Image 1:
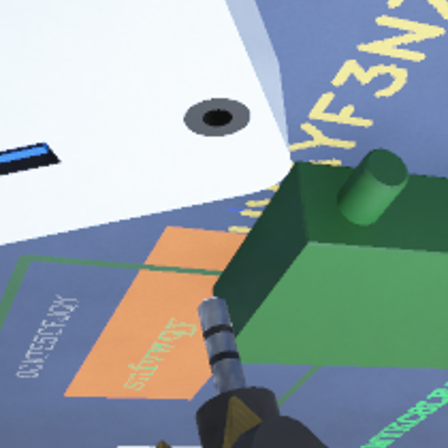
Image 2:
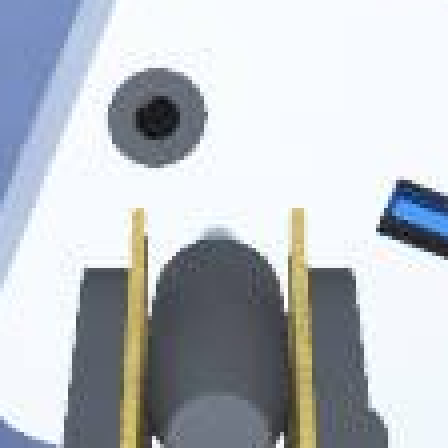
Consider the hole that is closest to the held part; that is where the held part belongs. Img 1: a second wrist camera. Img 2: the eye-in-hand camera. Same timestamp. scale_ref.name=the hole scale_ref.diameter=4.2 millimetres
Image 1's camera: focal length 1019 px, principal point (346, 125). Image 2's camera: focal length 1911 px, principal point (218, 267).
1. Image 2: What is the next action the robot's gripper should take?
Tilt the held part's rear end 11° right, pivoting on its tip. Shift the held part 4.0 mm up in the image. Then guide it straight in.
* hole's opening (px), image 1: (217, 117)
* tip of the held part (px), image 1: (210, 302)
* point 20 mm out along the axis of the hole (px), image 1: (227, 245)
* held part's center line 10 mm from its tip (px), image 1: (228, 376)
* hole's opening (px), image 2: (157, 117)
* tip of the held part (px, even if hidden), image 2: (218, 245)
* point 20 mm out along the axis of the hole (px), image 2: (195, 167)
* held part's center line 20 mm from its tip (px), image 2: (218, 327)
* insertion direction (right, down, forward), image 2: [-0.18, -0.28, 0.94]
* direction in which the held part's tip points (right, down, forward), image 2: [0.00, -0.29, 0.96]
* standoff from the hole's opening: 29.2 mm
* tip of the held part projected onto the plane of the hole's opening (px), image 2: (159, 160)
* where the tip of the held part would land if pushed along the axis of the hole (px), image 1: (197, 106)
